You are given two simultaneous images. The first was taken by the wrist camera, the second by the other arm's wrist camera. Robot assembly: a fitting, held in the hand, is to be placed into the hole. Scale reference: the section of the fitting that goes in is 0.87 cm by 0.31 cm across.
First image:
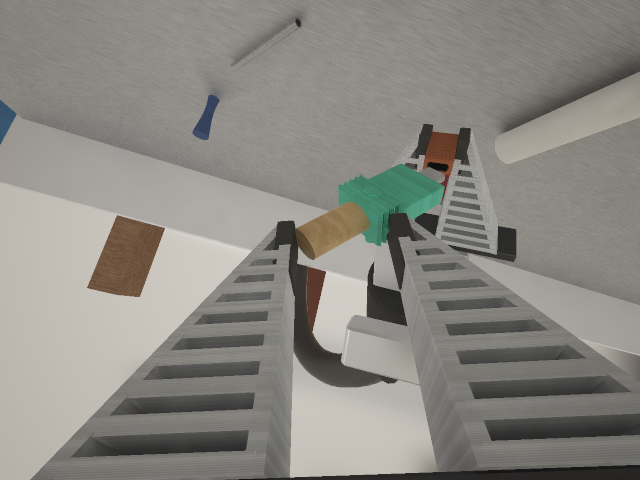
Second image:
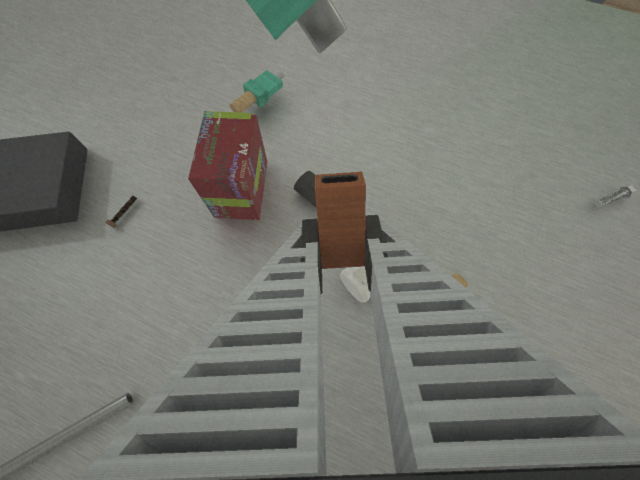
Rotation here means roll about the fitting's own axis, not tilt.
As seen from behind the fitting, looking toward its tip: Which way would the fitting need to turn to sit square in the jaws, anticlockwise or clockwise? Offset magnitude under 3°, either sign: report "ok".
ok
